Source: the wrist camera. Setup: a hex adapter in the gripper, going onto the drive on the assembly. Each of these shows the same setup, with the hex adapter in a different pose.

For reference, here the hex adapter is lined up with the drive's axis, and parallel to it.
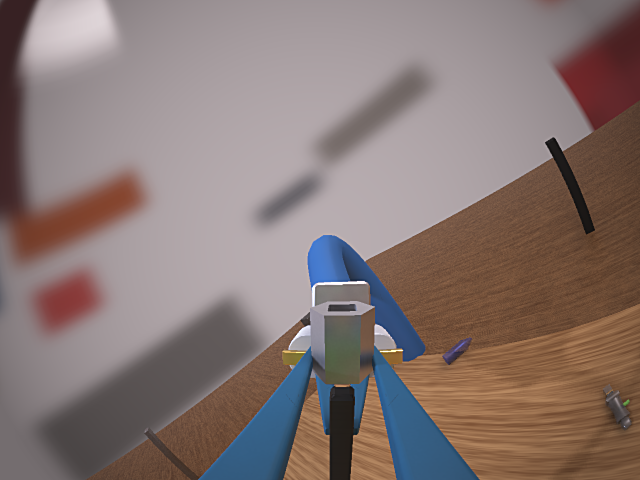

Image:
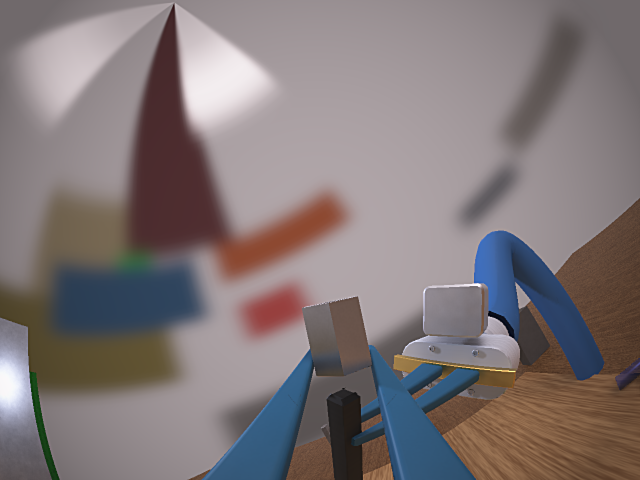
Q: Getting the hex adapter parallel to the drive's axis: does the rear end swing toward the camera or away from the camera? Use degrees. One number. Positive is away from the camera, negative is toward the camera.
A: -8
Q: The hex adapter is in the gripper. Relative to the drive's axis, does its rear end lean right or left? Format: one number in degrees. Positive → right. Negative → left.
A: -7

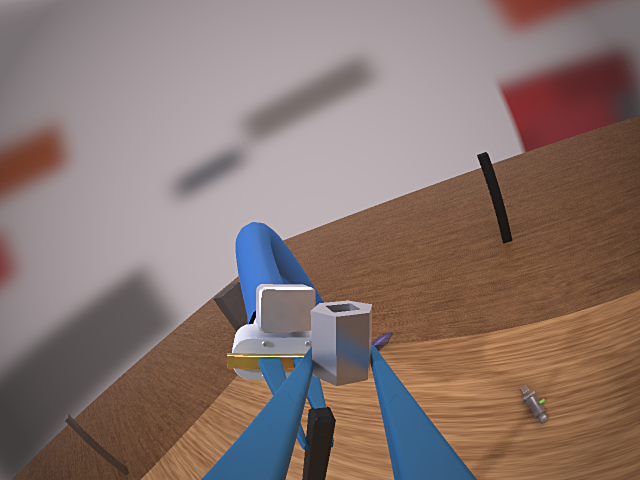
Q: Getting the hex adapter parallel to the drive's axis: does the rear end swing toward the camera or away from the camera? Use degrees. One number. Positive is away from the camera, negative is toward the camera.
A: -3
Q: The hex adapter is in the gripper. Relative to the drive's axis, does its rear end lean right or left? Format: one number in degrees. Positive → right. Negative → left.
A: -6

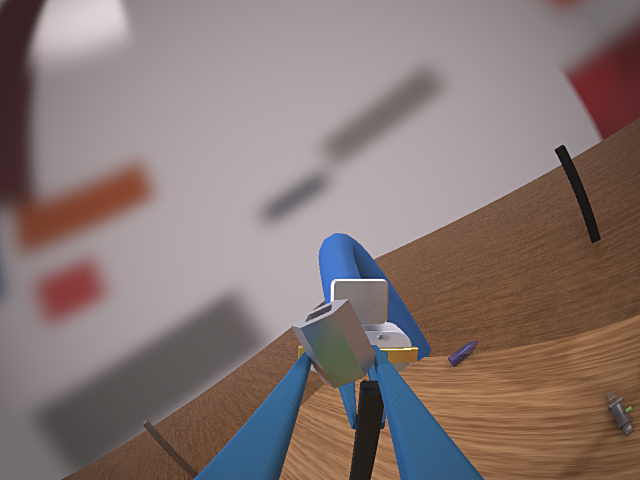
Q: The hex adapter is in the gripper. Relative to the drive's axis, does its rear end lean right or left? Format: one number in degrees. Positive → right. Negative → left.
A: -27

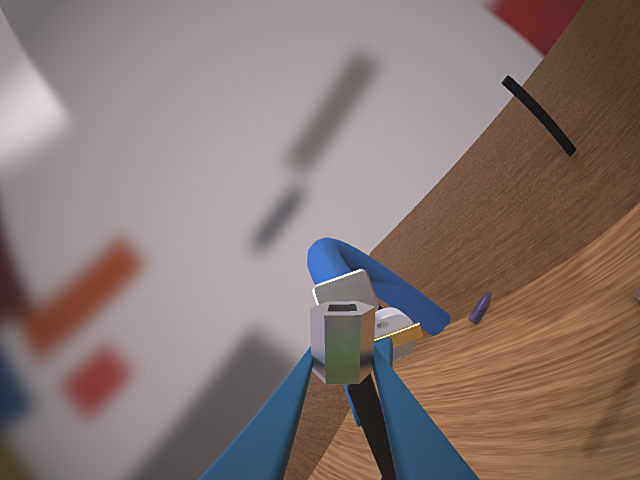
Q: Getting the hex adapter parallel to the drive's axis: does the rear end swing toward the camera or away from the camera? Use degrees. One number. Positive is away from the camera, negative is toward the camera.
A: 3
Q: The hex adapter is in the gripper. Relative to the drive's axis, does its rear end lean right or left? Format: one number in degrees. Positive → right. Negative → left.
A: 18

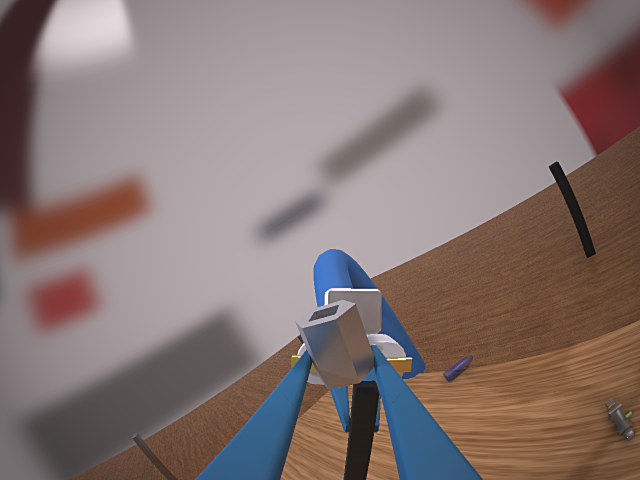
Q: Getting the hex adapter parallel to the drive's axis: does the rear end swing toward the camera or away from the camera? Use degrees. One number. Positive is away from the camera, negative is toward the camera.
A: 9
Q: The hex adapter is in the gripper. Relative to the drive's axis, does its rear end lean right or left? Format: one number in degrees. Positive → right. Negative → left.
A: -20

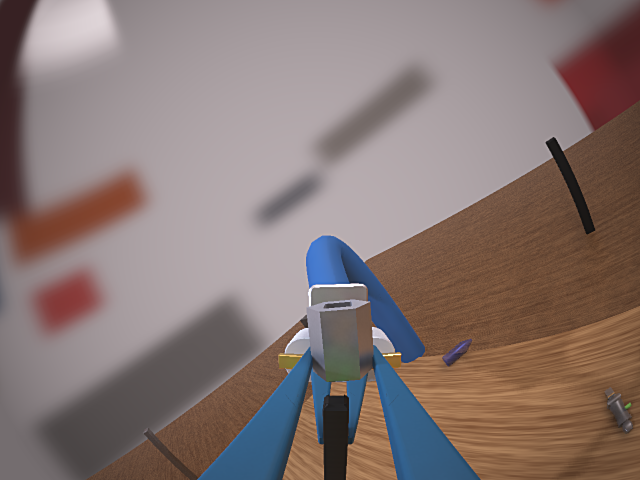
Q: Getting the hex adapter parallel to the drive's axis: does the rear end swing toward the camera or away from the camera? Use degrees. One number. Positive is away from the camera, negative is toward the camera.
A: -4
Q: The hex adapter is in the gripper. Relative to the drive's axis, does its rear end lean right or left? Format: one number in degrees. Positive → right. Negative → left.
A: -4
